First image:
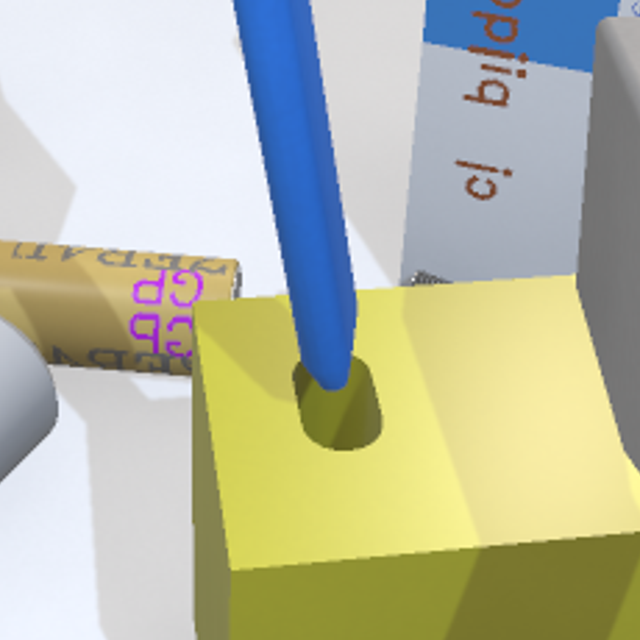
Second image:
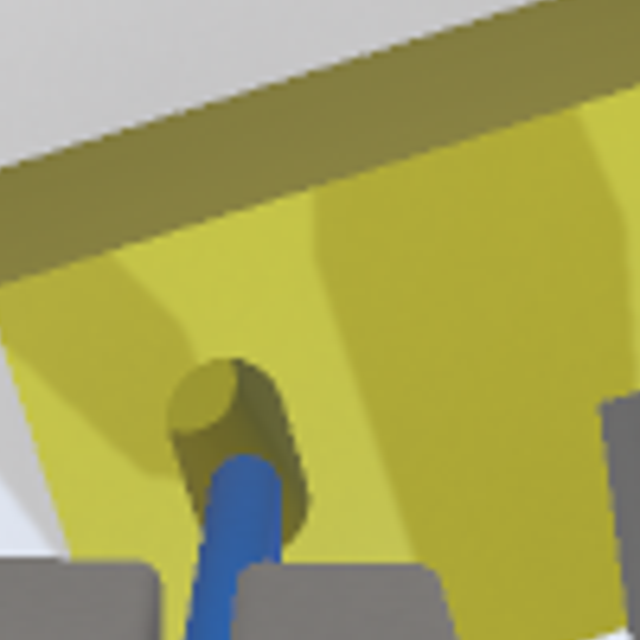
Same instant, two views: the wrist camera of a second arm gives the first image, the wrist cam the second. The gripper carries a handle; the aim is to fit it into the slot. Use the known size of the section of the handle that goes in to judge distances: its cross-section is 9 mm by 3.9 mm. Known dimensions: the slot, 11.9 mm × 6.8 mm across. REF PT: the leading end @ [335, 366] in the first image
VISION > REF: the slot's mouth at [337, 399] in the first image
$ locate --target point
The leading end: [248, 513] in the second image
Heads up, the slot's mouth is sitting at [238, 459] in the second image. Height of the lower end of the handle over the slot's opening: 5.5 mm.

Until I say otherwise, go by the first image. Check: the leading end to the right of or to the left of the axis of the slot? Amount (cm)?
0.0 cm
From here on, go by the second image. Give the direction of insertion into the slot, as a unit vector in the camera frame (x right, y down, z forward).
[-0.16, -0.34, 0.93]
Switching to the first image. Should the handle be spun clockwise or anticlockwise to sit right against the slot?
anticlockwise
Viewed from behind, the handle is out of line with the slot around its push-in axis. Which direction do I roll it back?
Counterclockwise
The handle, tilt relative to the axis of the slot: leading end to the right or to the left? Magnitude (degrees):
right, 9.6°
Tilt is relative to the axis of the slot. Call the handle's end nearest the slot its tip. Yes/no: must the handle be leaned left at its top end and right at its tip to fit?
no
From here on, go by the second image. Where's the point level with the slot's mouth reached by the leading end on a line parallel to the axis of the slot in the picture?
[236, 491]
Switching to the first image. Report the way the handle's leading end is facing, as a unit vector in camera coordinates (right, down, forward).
[0.12, 0.76, 0.64]
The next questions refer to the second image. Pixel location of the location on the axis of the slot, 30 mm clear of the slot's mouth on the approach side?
[314, 592]
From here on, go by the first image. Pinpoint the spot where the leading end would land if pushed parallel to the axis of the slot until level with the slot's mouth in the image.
[332, 414]
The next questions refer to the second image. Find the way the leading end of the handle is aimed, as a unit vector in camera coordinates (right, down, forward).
[0.00, -0.40, 0.92]
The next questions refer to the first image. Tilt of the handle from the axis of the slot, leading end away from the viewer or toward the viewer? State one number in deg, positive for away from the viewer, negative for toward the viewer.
+2.6
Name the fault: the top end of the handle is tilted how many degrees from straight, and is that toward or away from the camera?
2.6 degrees toward the camera
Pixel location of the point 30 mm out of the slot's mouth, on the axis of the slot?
[357, 105]
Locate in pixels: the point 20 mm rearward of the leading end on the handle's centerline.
[303, 177]
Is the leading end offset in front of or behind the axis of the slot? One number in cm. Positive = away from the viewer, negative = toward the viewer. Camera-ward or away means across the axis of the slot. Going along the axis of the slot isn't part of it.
-0.2
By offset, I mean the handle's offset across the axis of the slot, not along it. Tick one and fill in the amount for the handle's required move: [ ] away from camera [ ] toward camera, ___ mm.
Away from camera, 2 mm
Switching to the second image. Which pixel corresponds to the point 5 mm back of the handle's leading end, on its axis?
[244, 540]
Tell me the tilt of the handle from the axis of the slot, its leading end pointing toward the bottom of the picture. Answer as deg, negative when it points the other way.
-3.2
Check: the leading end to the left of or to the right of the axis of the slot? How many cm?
0.0 cm
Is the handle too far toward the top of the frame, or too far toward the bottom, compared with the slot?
Too far toward the bottom
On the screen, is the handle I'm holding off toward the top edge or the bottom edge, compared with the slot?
bottom
